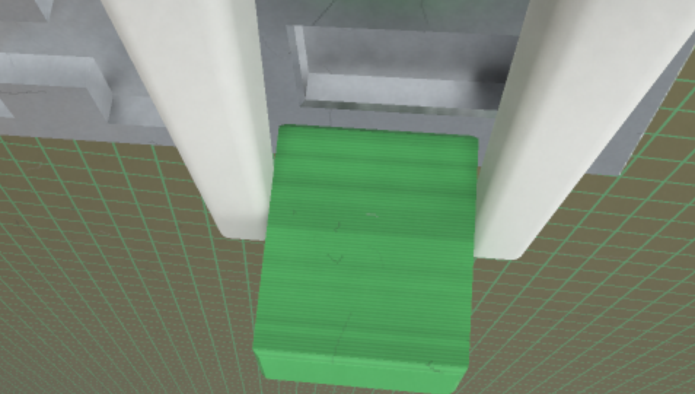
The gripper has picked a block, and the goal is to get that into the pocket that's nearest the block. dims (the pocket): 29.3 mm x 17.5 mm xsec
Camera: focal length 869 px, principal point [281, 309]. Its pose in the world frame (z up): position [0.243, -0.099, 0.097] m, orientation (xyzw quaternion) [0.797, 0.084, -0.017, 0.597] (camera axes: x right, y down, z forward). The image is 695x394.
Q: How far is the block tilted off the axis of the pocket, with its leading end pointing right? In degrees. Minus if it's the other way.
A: -1.3
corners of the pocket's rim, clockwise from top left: [292, 29], [539, 40], [517, 116], [304, 104]
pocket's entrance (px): [411, 75]
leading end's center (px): [376, 150]

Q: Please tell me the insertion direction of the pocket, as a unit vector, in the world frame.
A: [0.00, 0.00, -1.00]
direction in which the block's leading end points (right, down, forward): [0.11, -0.95, 0.29]
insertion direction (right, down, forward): [0.13, -0.95, 0.29]

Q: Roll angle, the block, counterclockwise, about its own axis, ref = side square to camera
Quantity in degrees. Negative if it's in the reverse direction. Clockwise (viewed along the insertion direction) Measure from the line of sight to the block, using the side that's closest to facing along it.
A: -0.1
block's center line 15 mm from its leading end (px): [367, 260]
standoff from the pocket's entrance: 10.6 mm

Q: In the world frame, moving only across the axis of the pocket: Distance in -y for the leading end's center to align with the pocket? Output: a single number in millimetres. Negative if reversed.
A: -1.5
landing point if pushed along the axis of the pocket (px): [384, 77]

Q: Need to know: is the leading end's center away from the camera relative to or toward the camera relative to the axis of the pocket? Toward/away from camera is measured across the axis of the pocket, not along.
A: away

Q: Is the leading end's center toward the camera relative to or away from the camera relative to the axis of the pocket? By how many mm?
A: 0.9 mm away

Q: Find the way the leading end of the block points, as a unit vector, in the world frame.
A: [-0.02, -0.01, -1.00]

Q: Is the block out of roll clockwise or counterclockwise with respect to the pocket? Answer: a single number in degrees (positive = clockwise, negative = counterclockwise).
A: 2.5
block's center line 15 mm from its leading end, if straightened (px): [364, 260]
